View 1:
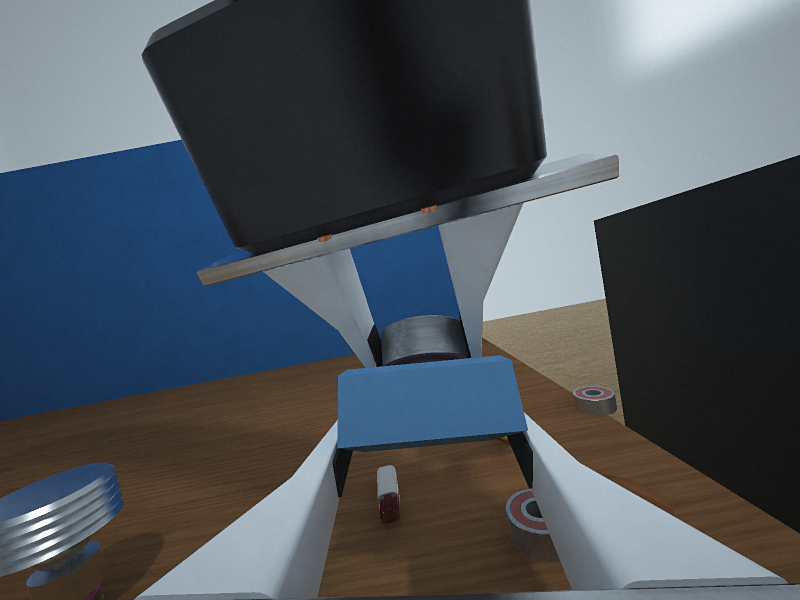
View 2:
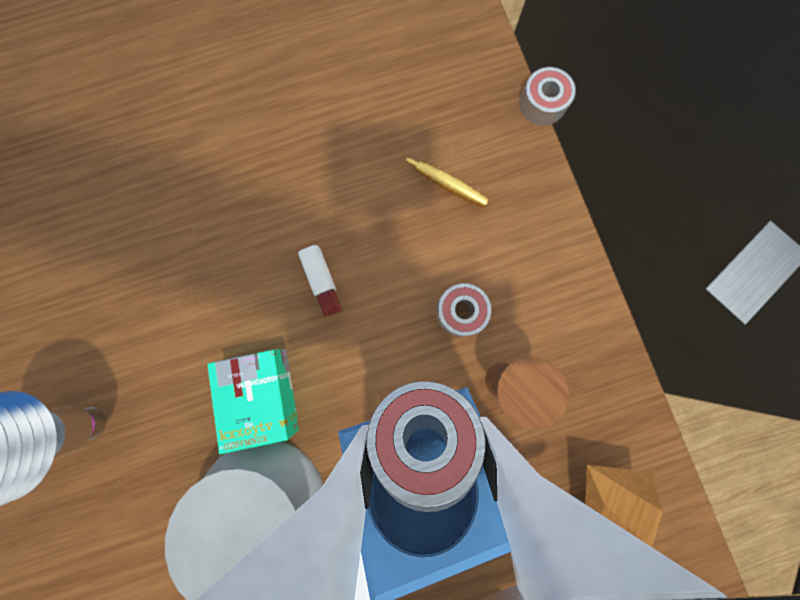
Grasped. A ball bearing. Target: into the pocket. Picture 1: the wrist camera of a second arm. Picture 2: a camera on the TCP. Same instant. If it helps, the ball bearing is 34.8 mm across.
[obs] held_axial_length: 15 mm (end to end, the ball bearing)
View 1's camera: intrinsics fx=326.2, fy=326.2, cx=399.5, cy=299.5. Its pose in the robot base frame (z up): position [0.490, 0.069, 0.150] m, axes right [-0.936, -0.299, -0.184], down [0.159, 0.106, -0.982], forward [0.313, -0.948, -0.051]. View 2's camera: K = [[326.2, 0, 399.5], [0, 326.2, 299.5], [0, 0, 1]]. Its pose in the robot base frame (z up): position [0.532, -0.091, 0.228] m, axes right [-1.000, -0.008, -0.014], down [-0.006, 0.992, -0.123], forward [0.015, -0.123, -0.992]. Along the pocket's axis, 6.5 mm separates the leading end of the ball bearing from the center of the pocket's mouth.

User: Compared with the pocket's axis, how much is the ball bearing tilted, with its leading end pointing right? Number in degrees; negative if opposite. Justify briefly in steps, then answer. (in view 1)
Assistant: Leading end at [426, 366]
10 mm back along its center line: [423, 342]
If it were straight, that would be at [423, 342]
The difference has a component of 0.1 px right
At about 2.43 px/mm, that's 0.1 / 2.43 = 0.0 mm
Its back end leans asin(0.0 / 10) = 0° that way
Answer: 0
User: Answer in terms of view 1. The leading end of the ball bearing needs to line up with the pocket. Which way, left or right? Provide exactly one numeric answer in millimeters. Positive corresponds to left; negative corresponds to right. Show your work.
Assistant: Leading end at [426, 366], pocket at [415, 379]
Gap along the axis ≈ 6.5 mm
Pushed straight in, it lands at [428, 382]
Its miss has a component of 12.2 px right
Scale that way ≈ 2.65 px/mm
Offset = 12.2 / 2.65 = 4.6 mm
Answer: 4.6
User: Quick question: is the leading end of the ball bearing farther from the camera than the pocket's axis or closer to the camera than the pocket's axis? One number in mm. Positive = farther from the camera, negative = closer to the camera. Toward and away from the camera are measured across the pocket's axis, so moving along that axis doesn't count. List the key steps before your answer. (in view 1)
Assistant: Leading end at [426, 366], pocket at [415, 379]
Gap along the axis ≈ 6.5 mm
Pushed straight in, it lands at [428, 382]
Its miss has a component of 5.0 px farther from the camera
Scale that way ≈ 0.57 px/mm
Offset = 5.0 / 0.57 = 8.8 mm
Answer: 8.8
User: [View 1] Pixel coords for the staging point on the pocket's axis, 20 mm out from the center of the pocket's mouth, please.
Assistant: [410, 328]
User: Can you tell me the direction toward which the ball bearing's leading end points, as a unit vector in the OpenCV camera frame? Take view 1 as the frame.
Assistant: [0.08, 0.89, -0.46]
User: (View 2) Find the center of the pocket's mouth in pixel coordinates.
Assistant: [421, 485]
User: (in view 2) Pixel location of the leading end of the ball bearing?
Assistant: [426, 449]
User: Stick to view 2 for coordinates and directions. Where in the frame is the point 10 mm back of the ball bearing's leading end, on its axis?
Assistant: [425, 441]
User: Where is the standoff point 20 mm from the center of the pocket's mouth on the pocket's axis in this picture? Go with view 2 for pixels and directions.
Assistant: [418, 475]
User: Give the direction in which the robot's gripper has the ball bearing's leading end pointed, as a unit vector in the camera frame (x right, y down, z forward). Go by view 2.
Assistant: [0.08, 0.61, 0.79]
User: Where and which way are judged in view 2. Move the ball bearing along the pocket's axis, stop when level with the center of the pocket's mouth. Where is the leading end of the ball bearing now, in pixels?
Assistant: [426, 453]
